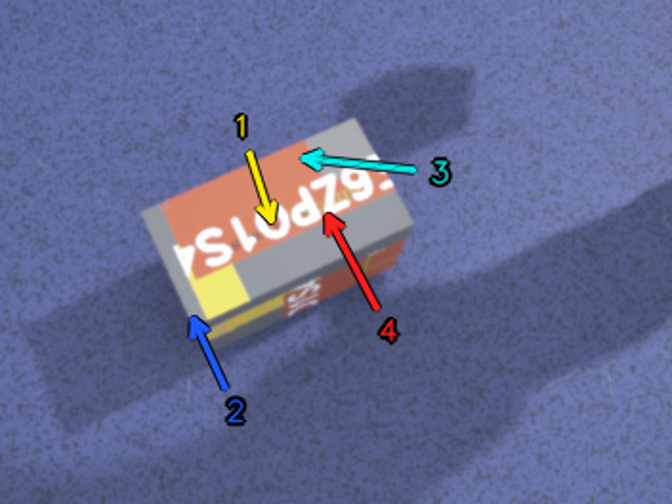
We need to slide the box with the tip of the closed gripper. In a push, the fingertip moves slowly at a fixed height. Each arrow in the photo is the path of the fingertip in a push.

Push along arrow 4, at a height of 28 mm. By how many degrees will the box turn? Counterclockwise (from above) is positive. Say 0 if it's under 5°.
27
